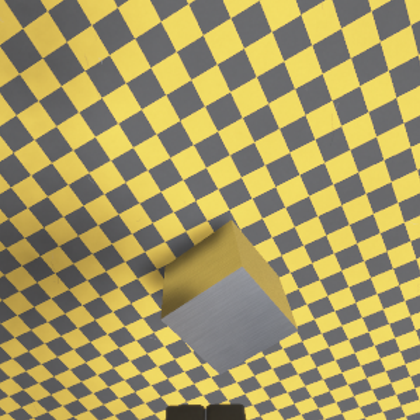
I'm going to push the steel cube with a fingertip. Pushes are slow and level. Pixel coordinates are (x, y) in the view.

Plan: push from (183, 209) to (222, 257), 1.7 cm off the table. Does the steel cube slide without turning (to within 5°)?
No.
